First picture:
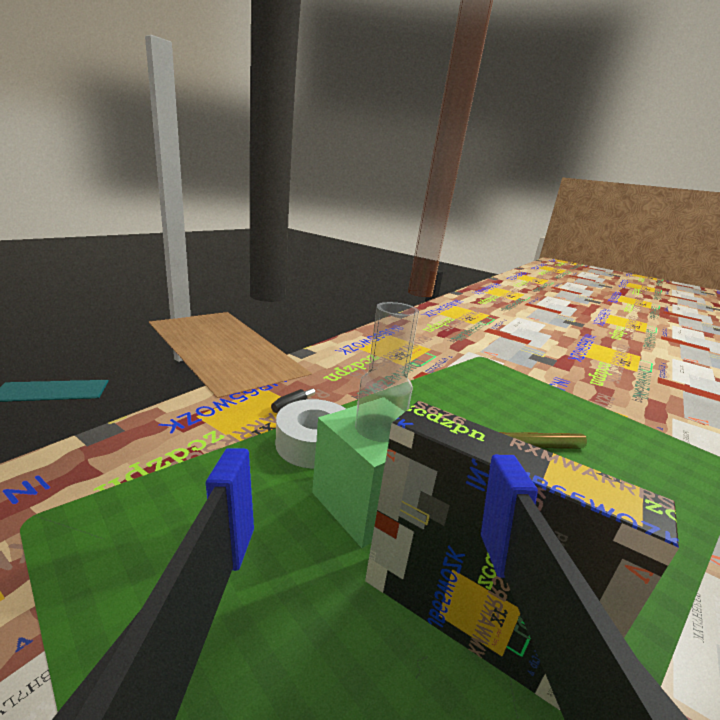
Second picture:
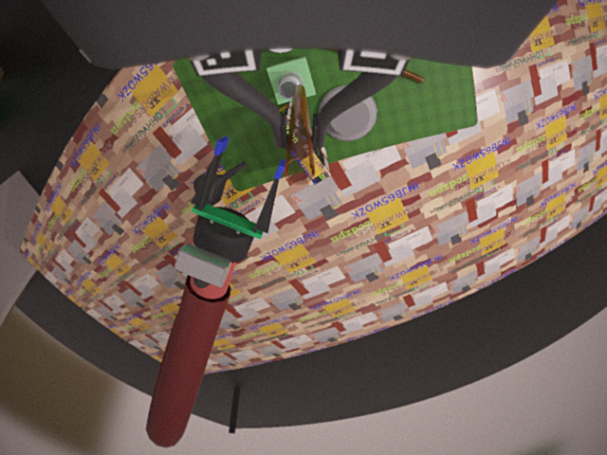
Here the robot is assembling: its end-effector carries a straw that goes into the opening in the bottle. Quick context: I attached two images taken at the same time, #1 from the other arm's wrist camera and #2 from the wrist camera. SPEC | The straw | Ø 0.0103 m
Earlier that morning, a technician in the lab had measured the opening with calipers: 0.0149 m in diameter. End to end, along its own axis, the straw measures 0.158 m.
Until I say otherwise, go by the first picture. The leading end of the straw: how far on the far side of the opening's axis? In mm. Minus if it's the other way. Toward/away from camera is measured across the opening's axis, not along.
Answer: 5.4

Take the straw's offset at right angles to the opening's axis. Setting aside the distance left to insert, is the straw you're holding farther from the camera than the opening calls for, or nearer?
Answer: Farther

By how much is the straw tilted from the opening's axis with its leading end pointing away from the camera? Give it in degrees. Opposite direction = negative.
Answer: 0

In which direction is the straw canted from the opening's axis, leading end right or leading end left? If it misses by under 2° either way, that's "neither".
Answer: neither

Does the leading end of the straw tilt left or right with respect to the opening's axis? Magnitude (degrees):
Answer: left, 1°

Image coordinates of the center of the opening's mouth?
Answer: (397, 308)

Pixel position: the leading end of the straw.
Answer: (419, 293)

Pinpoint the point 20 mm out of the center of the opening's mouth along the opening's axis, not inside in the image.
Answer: (405, 260)

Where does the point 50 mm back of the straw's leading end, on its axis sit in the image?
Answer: (445, 162)

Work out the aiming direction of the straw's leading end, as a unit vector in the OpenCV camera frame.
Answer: [-0.12, 0.90, 0.43]

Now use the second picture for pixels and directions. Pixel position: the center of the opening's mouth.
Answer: (288, 89)

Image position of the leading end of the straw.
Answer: (299, 90)

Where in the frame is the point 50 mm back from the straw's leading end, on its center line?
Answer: (299, 102)

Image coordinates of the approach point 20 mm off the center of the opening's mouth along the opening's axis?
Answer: (287, 93)

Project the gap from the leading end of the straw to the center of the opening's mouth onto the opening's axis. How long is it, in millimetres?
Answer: 6.3 mm

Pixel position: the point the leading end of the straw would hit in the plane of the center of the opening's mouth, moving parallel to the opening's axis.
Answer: (299, 89)

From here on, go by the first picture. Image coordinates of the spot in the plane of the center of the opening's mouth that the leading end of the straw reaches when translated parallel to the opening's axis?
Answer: (417, 307)
